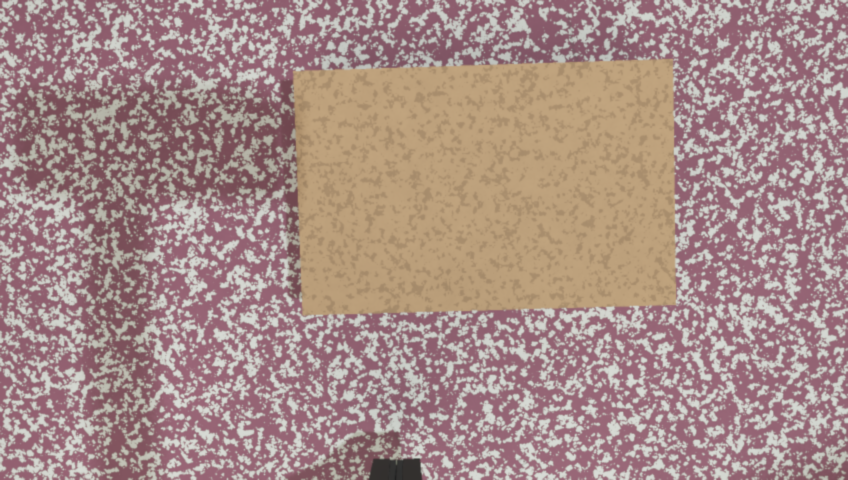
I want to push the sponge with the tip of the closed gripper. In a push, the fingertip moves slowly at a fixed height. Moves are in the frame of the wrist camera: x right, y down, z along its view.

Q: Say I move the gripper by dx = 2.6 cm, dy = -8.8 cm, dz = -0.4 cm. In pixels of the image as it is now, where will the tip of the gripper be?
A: [495, 154]

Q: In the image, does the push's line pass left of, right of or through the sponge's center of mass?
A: Through it

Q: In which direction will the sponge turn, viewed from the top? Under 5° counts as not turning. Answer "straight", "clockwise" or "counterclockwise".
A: straight

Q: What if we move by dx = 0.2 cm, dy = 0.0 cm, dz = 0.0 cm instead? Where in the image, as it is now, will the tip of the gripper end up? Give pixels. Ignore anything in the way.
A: [404, 479]
